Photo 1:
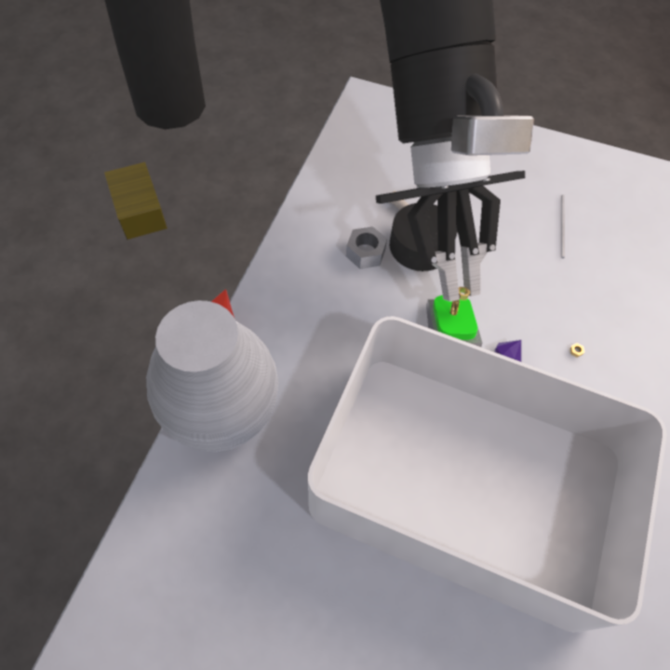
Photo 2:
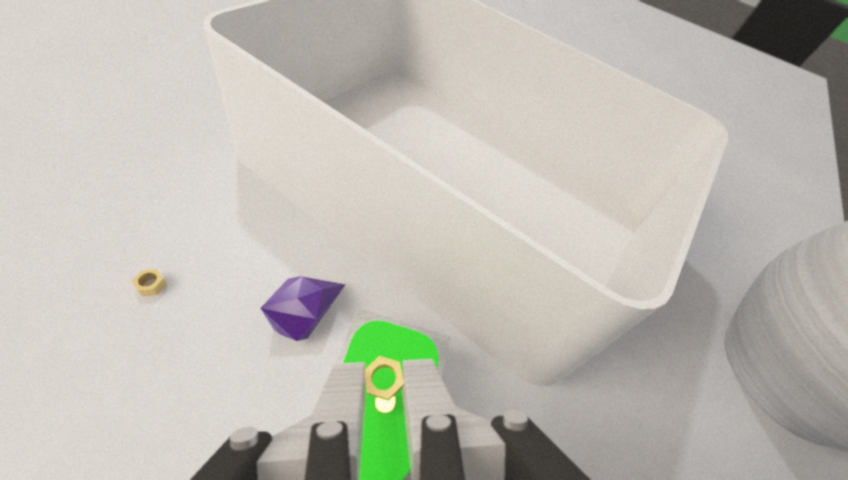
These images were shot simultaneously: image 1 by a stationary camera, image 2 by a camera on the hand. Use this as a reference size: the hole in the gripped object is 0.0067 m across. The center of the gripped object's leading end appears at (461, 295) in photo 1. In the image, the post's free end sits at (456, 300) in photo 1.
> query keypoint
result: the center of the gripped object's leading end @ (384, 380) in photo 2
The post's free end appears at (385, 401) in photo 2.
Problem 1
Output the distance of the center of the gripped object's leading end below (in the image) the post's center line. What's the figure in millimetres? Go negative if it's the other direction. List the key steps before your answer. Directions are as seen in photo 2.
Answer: Leading end at (384, 380), post at (385, 401)
Gap along the axis ≈ 9.7 mm
Pushed straight on, it lands at (384, 381)
Its miss has a component of 20.7 px toward the top of the picture
Scale that way ≈ 3.63 px/mm
Offset = 20.7 / 3.63 = 5.7 mm
Final answer: -5.7
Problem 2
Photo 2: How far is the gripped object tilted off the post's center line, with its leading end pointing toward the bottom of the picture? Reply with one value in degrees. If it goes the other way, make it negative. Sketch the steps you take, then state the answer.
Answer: Leading end at (384, 380)
10 mm back along its center line: (382, 373)
If it were straight, that would be at (384, 379)
The difference has a component of 6.2 px toward the top of the picture
At about 4.21 px/mm, that's 6.2 / 4.21 = 1.5 mm
Its rear end leans asin(1.5 / 10) = 9° that way, so its leading end points toward the bottom of the picture
Final answer: +9
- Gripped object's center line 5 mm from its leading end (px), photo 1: (463, 291)
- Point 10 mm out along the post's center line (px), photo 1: (458, 291)
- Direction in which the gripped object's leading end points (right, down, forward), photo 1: [-0.12, 0.64, 0.76]
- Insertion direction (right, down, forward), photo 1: [-0.03, 0.73, 0.68]
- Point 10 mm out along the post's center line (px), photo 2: (385, 402)
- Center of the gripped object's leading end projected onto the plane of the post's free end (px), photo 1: (459, 305)
